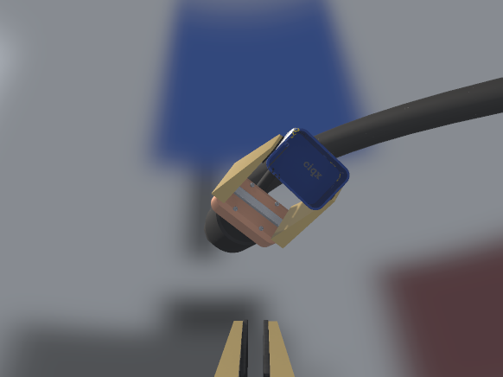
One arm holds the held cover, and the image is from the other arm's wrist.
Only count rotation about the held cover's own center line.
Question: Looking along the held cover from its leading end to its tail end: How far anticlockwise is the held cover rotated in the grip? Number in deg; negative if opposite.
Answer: -5.5

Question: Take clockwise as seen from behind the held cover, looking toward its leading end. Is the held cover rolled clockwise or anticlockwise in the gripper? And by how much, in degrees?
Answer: Anticlockwise, 5.5°
